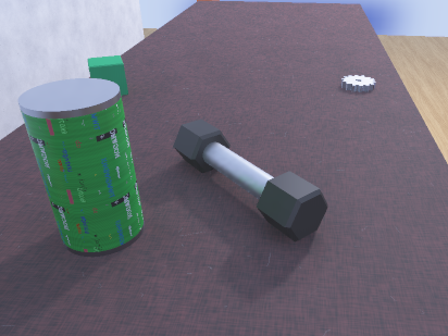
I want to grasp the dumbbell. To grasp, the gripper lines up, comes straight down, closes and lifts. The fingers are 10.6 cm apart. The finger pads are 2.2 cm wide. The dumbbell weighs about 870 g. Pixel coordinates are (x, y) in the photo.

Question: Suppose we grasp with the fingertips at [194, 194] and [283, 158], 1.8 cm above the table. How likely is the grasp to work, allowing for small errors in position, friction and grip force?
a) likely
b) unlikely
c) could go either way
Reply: a
